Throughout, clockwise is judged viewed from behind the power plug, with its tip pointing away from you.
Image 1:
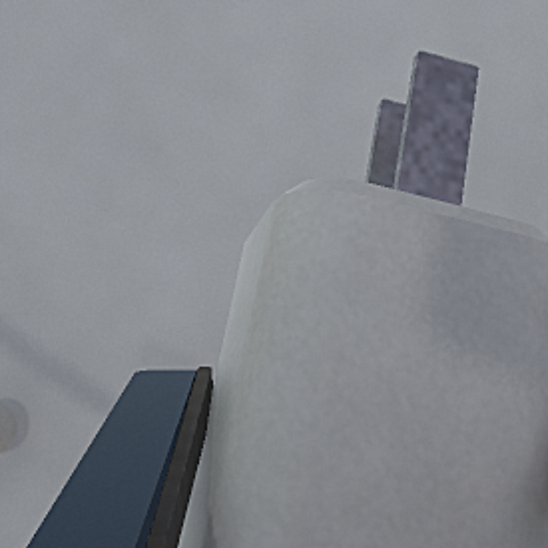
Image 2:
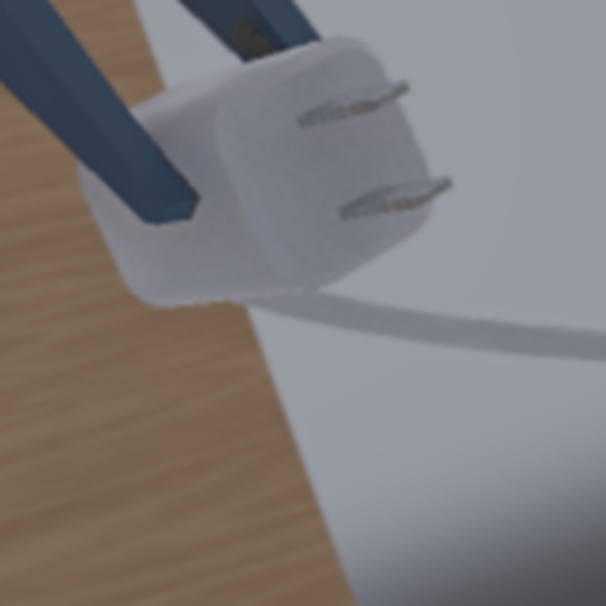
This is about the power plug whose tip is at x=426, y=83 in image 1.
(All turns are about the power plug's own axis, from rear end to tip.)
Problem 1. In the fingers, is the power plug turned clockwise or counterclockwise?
Clockwise

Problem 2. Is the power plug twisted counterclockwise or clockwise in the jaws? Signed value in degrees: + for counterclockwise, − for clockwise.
-16

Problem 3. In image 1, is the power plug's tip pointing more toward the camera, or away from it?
Away
